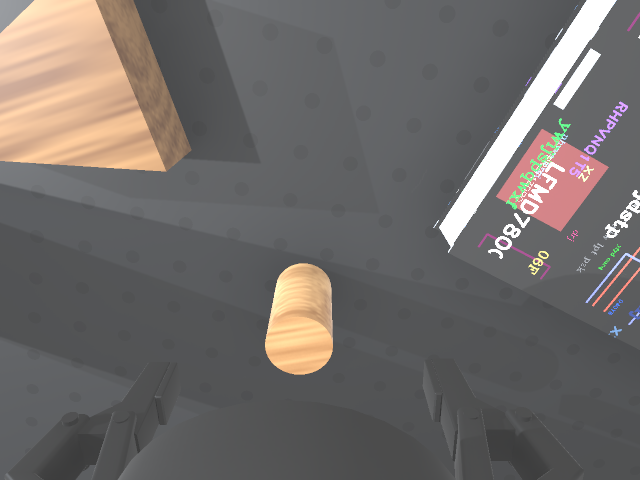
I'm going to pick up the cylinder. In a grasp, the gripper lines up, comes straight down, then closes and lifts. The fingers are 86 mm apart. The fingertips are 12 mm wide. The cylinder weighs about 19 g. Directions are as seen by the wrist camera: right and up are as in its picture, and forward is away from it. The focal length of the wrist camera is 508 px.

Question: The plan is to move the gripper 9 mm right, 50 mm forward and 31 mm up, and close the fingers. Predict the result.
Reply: A finger catches its edge, and pushes it aside.

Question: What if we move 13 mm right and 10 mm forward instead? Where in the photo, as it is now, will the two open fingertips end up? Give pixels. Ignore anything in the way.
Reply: (223, 368) and (453, 365)

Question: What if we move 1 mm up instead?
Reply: (179, 373) and (423, 371)

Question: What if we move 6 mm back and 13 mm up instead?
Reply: (175, 340) and (426, 337)

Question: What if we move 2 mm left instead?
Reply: (173, 375) and (416, 372)
